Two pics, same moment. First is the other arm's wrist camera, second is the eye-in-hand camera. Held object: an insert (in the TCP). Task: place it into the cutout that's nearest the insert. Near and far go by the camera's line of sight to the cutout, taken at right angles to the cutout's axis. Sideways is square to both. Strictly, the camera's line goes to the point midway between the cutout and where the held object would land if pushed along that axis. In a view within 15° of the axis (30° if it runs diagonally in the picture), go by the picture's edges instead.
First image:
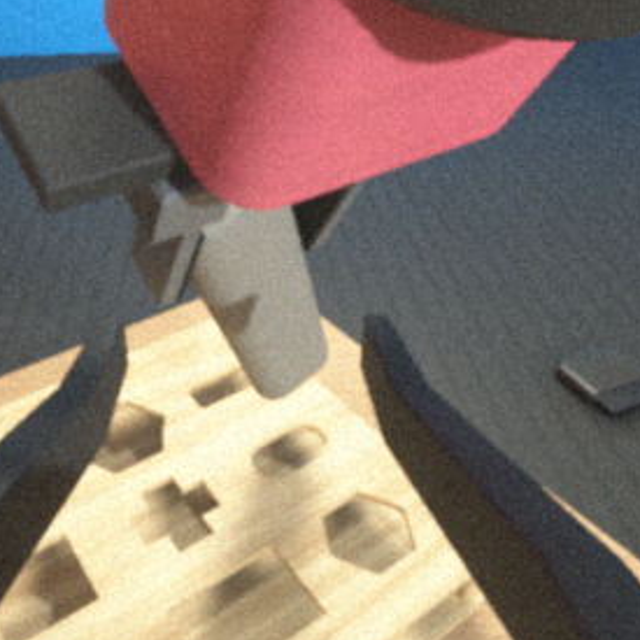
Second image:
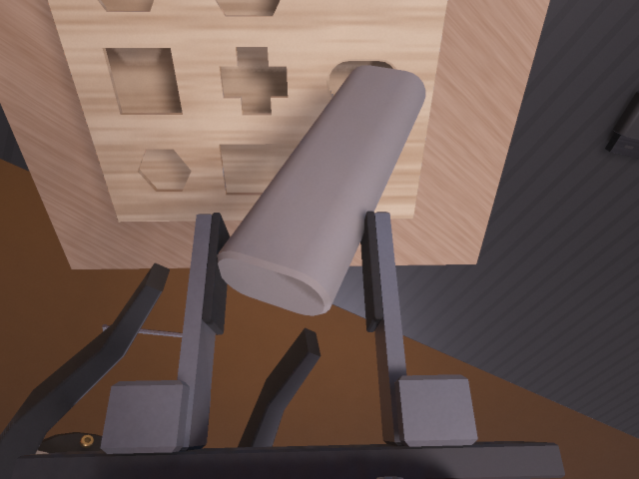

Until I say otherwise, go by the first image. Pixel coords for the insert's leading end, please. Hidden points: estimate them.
(290, 366)

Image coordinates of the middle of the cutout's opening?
(289, 449)

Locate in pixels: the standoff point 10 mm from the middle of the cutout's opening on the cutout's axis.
(289, 431)

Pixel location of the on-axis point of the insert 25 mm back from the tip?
(277, 336)

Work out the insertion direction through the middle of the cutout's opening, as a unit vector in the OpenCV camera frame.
[0.02, 0.78, 0.62]

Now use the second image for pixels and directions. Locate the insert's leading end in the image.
(386, 88)

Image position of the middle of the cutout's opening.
(362, 82)

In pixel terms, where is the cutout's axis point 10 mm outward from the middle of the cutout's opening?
(365, 88)

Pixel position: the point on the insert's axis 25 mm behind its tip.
(365, 124)

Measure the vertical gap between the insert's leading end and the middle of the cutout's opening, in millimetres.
34.3

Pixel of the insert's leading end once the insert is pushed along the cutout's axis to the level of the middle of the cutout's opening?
(374, 67)

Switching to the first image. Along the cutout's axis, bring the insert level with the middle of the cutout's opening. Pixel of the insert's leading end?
(288, 433)

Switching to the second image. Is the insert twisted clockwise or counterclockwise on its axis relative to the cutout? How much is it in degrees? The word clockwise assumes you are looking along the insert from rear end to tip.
0°

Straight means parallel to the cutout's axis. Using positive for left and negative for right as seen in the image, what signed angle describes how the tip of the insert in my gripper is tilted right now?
-28°

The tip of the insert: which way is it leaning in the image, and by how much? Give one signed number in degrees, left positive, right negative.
-28°

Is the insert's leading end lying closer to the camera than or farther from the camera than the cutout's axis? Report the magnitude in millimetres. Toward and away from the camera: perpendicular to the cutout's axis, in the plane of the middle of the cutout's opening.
3.3 mm closer

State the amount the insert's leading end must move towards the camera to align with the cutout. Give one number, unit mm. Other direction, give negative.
-3.3

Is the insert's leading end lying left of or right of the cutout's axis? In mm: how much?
7.2 mm right

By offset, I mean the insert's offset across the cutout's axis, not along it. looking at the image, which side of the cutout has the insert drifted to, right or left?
right
